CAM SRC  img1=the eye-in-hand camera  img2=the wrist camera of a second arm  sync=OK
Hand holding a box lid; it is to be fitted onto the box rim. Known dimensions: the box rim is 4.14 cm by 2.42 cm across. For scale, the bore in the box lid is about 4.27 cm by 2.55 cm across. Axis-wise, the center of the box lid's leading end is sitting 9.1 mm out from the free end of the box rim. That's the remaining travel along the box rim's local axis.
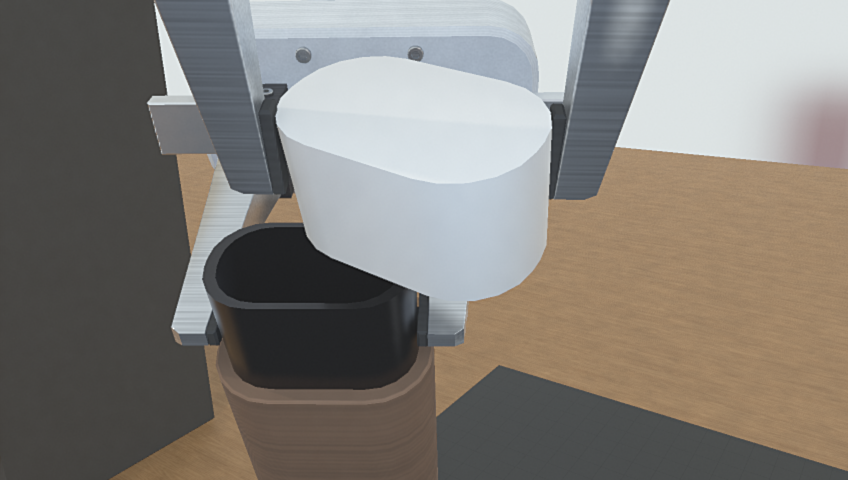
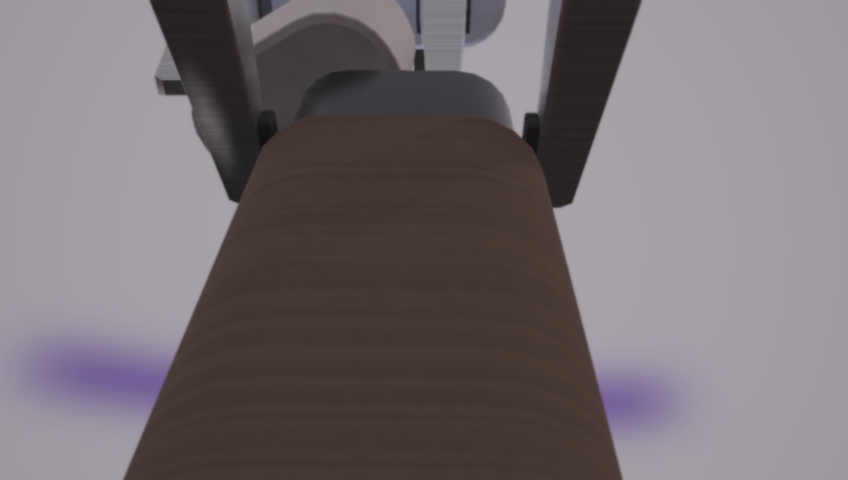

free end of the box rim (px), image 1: [309, 262]
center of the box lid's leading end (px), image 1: [421, 226]
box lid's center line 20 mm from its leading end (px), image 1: [411, 137]
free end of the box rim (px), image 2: [403, 129]
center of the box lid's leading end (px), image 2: [296, 106]
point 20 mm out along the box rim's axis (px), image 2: [406, 88]
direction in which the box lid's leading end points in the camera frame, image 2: [-0.06, 0.58, -0.81]
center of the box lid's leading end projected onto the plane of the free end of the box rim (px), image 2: [288, 126]
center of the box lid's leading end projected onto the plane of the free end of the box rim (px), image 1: [423, 261]
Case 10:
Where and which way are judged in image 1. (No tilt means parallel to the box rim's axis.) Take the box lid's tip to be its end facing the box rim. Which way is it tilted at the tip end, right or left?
right
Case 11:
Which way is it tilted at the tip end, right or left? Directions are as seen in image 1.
right
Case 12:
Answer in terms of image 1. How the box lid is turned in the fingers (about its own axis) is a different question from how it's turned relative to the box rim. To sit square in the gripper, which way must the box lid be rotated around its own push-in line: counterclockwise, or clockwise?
It must be rotated counterclockwise, by 30 degrees.
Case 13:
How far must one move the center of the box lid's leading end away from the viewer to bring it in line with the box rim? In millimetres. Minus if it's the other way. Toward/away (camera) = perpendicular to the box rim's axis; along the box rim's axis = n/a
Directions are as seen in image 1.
3.4
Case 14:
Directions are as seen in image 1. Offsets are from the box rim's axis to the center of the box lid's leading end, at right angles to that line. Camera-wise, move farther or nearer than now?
Farther
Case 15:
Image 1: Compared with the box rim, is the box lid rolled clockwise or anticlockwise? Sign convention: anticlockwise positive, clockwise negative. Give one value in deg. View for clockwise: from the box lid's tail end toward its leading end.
-30
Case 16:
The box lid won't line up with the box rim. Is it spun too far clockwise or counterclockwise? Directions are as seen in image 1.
It's spun 30° too far clockwise.
